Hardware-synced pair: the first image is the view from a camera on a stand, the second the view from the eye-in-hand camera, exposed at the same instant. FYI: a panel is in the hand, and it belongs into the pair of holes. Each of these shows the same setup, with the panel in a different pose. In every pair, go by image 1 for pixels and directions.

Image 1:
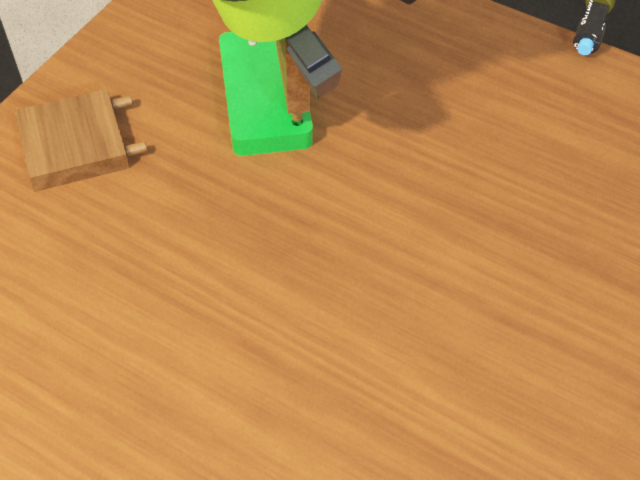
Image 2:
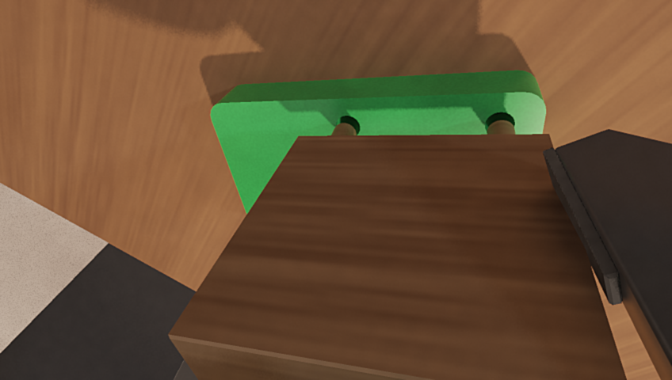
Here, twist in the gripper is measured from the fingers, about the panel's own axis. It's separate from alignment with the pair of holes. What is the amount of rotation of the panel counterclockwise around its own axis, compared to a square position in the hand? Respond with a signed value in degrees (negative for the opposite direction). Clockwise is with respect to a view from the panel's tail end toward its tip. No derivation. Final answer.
-22
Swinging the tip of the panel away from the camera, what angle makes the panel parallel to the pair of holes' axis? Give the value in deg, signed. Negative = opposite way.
0
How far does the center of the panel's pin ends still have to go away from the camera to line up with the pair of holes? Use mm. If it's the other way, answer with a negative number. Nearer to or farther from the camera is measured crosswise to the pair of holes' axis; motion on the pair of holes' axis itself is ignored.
0.0
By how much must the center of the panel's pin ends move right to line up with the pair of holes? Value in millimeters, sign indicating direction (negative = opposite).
0.0
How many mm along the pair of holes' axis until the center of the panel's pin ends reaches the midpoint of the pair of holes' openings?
3.2 mm

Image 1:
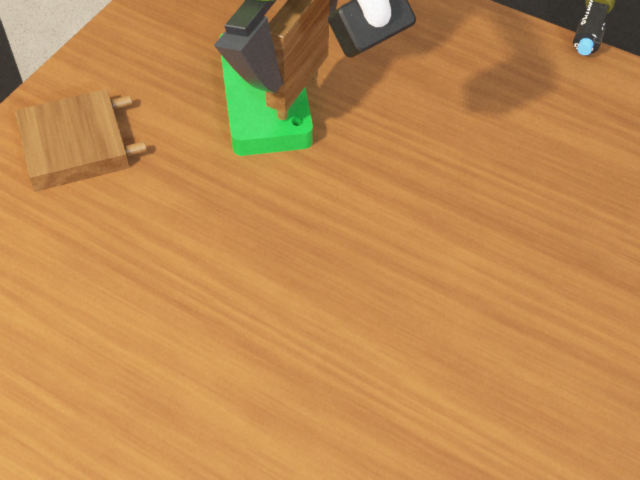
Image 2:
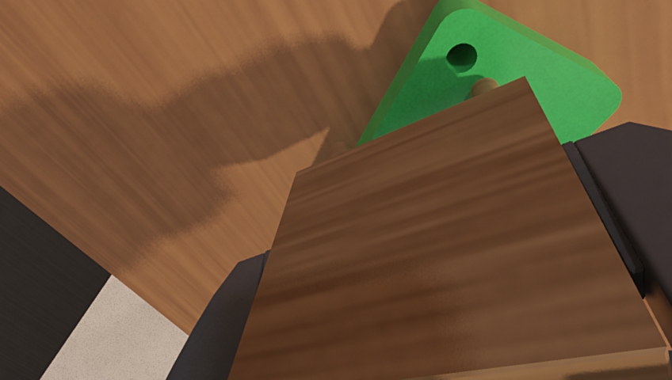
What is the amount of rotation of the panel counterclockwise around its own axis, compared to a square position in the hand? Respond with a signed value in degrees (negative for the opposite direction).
0
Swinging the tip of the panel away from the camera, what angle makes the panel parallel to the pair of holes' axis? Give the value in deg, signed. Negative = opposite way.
2
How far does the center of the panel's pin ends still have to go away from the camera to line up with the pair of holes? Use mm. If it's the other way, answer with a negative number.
-0.1
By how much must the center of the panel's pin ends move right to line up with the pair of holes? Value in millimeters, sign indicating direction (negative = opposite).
-3.2
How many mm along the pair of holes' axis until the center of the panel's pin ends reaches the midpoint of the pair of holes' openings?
1.0 mm

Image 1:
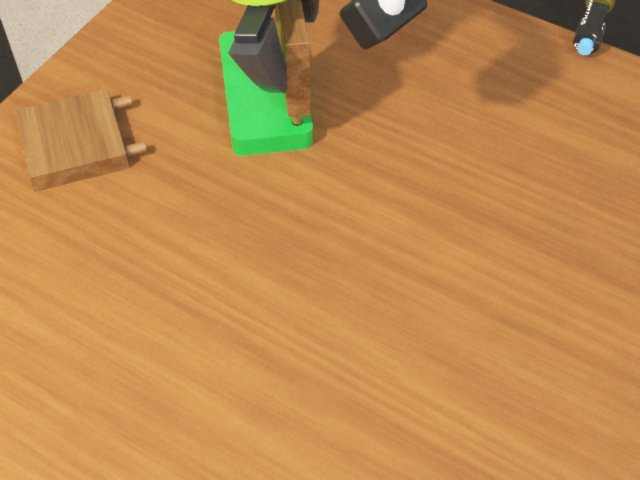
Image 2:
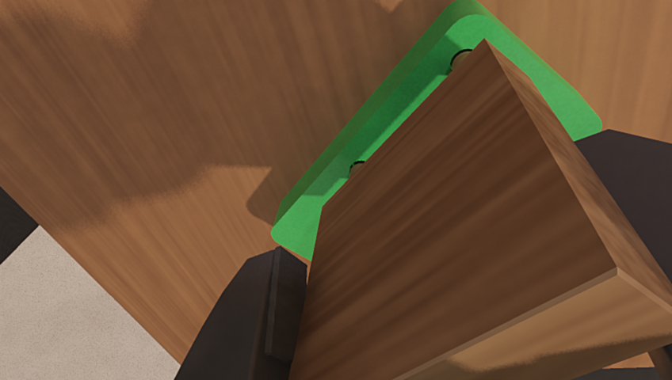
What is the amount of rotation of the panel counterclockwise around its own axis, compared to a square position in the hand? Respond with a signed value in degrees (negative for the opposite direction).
24
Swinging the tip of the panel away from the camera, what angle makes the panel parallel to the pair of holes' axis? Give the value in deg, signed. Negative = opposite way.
0
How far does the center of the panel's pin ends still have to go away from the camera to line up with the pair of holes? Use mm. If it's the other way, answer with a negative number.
0.1
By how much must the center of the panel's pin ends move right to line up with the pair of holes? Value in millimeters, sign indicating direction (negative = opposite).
0.0
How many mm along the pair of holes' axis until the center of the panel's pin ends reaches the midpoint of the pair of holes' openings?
0.4 mm

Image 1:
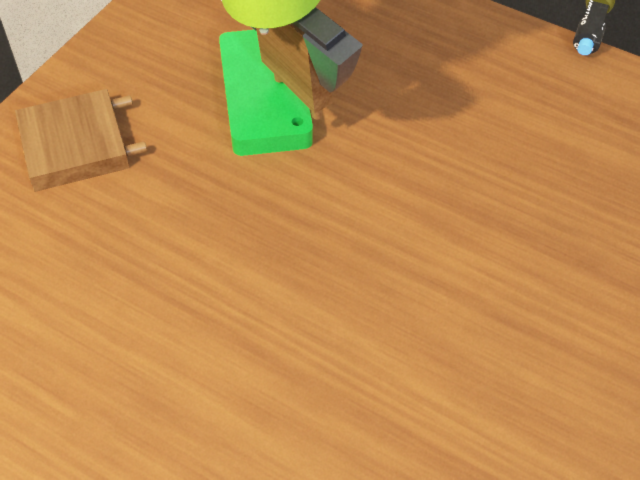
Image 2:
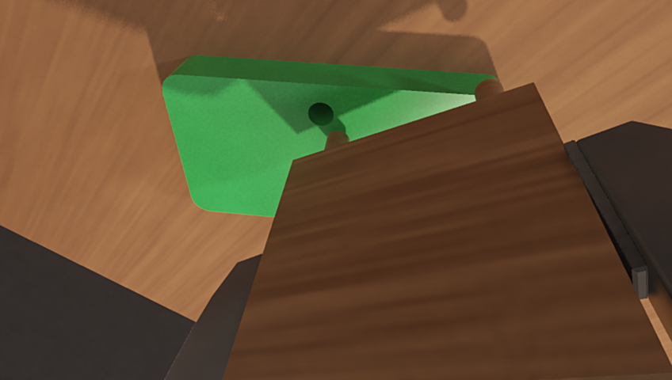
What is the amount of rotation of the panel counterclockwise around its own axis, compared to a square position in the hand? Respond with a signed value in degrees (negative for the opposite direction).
-5
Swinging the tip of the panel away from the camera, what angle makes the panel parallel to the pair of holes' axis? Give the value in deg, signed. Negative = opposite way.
0
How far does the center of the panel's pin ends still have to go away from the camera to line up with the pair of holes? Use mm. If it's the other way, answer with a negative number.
2.7
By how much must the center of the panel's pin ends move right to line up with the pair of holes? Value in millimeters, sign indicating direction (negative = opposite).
-3.3
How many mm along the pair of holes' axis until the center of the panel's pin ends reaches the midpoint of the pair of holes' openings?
2.9 mm
